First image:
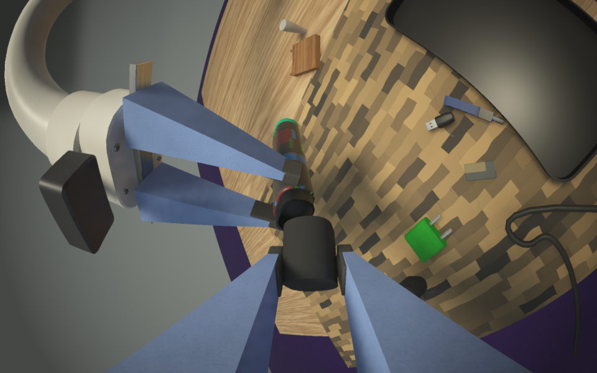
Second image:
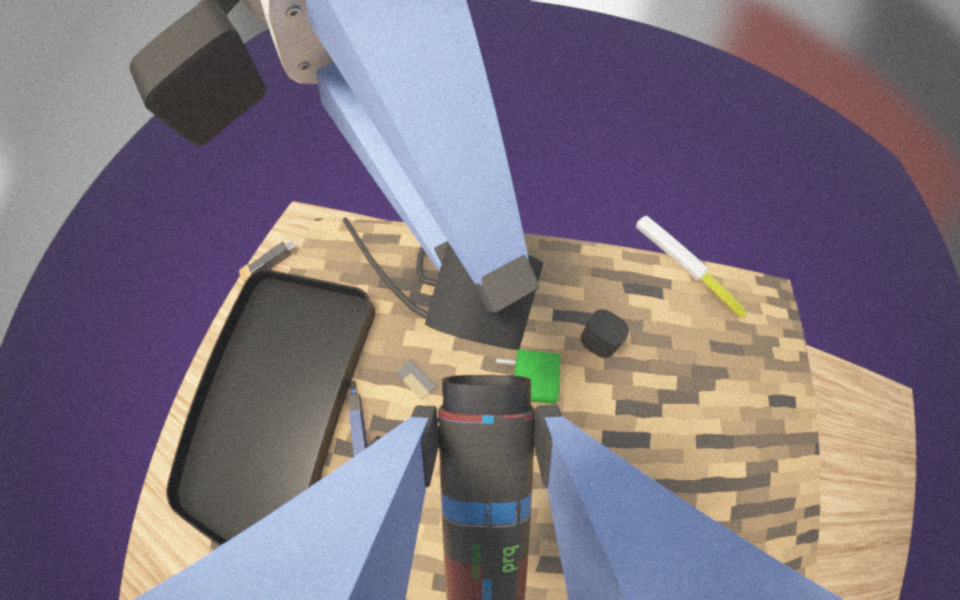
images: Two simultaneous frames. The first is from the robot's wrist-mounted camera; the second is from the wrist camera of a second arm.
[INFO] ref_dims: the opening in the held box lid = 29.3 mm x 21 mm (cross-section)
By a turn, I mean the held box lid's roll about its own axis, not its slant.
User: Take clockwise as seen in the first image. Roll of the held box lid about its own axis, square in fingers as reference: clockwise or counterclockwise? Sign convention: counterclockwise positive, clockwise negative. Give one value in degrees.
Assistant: 13
